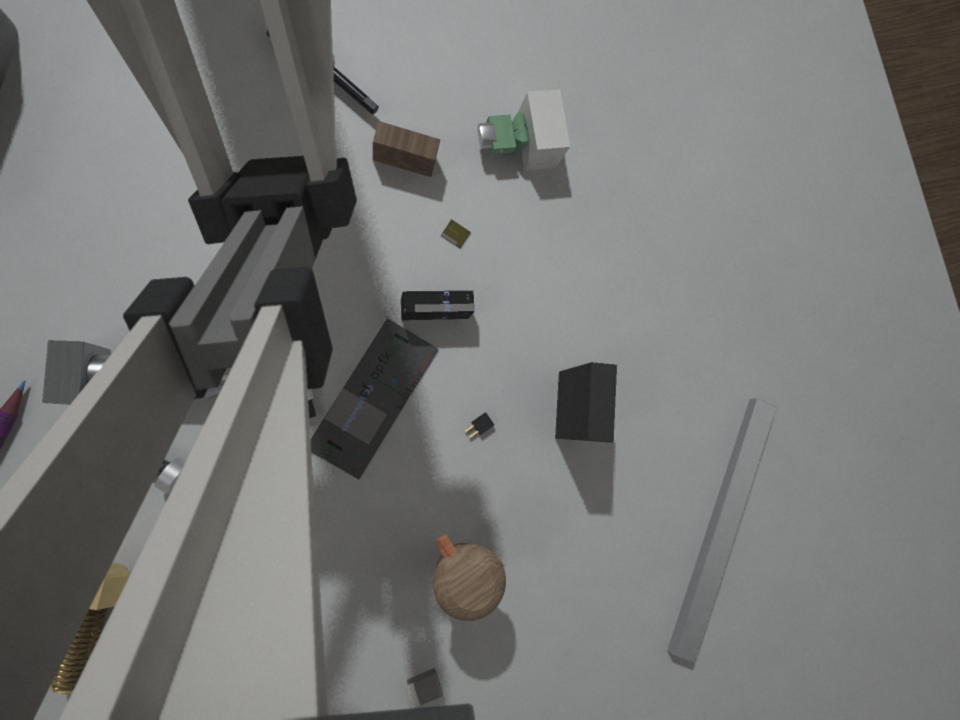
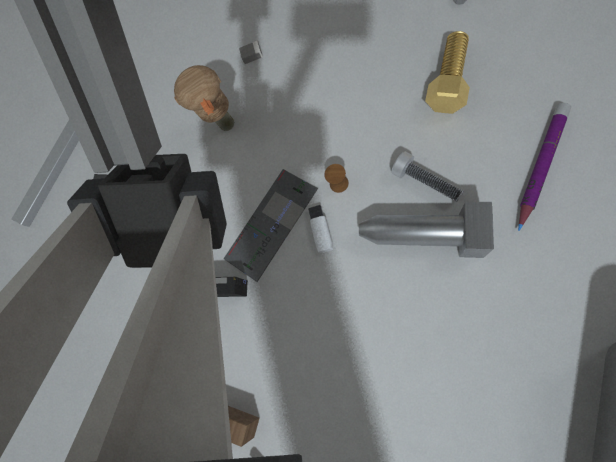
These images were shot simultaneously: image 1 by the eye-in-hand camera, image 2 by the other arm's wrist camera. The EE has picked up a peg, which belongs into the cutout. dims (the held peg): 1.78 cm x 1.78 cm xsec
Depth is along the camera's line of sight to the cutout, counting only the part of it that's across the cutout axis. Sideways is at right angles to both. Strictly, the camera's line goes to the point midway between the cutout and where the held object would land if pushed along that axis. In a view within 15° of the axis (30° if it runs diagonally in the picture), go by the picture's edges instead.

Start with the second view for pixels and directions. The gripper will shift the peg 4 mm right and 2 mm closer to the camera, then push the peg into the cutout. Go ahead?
No. Swing the peg's rear end 2° right, pivoting on its tip. Then make that move, and push it straight in.
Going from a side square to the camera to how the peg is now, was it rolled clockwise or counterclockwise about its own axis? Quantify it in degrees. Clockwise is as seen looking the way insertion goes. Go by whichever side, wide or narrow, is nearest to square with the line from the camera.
Clockwise, 29°
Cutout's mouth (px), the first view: (269,232)
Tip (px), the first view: (281,235)
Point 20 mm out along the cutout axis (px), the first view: (254,259)
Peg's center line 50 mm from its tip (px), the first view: (243,312)
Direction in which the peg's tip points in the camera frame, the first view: [-0.08, -0.55, 0.83]
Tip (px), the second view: (130,160)
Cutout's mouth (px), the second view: (145,168)
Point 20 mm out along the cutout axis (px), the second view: (126,113)
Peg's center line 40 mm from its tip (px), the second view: (81,36)
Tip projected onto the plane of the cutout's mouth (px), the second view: (133,168)
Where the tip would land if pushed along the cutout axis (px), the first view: (283,231)
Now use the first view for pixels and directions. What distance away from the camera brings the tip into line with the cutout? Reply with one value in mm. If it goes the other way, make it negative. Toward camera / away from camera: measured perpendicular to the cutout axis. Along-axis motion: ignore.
3
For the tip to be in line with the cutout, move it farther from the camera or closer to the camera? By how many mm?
Farther, 3 mm
